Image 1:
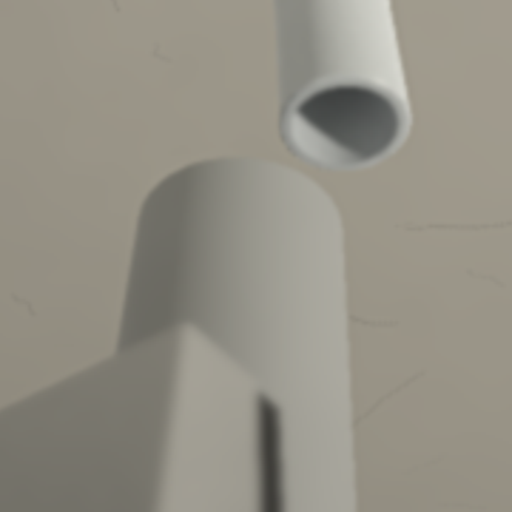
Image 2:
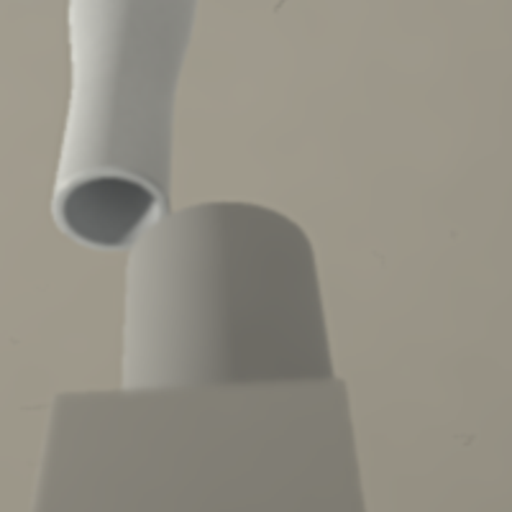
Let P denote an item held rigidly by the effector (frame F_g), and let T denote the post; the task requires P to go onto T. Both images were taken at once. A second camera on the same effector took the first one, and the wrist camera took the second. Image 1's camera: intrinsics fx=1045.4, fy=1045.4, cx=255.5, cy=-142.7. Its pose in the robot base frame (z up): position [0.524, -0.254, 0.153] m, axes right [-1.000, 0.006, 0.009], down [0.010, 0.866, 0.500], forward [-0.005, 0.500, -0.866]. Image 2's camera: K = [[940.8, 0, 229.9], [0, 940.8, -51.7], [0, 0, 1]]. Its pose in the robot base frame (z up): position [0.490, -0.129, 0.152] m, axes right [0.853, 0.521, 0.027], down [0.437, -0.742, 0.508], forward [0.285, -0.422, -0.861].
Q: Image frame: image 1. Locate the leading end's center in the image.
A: x=240, y=229
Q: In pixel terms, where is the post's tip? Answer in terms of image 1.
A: x=345, y=125
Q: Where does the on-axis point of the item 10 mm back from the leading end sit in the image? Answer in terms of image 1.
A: x=233, y=339
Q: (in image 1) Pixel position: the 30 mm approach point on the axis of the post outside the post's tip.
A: x=387, y=494
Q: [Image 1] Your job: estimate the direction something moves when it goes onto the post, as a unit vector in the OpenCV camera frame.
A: [-0.01, -0.50, 0.87]
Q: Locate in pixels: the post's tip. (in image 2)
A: x=111, y=212
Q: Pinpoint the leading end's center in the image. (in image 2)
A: x=220, y=264
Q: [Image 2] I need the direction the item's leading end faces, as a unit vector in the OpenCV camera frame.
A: [-0.06, -0.53, 0.84]
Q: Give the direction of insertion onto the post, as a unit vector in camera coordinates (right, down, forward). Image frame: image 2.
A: [-0.03, -0.51, 0.86]
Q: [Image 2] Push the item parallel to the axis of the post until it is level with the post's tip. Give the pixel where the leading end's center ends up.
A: x=219, y=211
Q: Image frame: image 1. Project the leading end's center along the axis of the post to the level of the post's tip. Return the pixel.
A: x=240, y=170
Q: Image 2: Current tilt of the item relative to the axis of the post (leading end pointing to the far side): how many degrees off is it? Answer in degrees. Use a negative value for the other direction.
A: -2
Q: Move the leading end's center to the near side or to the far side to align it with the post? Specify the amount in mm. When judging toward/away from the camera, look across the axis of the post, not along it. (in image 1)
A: Near side, 5 mm
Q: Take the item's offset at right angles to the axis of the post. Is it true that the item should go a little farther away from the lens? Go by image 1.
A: No
